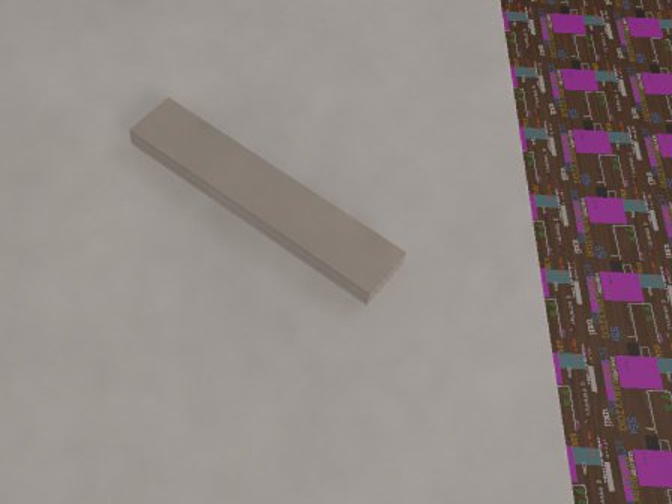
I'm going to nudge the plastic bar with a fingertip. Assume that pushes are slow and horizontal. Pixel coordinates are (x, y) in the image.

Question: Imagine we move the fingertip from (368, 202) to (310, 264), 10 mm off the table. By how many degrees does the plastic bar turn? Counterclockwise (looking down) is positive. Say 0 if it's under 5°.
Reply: -27
